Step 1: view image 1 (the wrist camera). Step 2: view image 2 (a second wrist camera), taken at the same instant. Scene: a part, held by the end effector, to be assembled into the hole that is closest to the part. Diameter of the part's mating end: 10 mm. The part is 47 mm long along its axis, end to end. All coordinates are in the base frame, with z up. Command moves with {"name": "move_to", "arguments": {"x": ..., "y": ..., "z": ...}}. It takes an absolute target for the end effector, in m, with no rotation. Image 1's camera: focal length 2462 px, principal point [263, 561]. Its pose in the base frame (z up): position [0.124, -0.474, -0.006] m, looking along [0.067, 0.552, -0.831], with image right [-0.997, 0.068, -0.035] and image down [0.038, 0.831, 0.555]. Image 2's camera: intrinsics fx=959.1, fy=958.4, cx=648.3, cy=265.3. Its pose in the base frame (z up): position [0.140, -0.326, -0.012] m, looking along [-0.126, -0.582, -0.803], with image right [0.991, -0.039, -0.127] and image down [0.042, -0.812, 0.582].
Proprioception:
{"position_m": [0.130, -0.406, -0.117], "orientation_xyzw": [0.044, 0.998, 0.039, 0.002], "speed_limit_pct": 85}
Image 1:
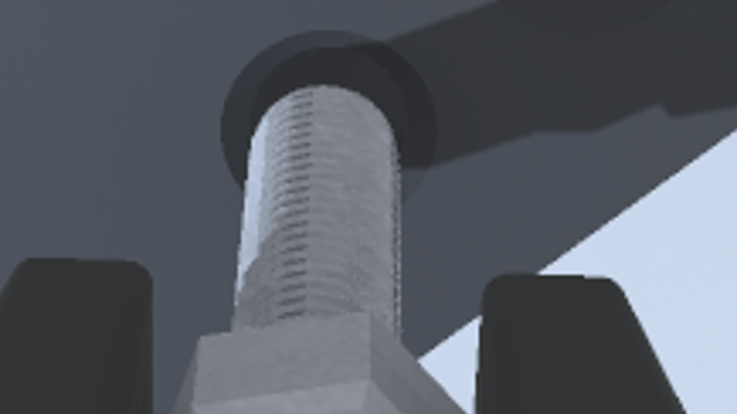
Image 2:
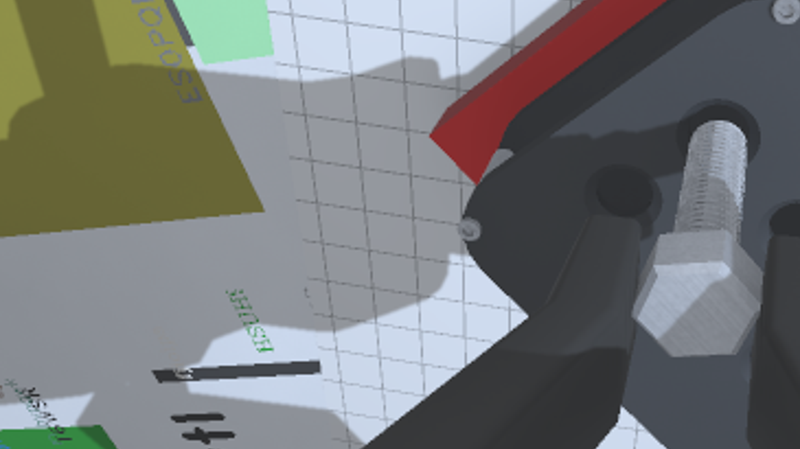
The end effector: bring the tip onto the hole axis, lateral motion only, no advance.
{"name": "move_to", "arguments": {"x": 0.130, "y": -0.406, "z": -0.117}}
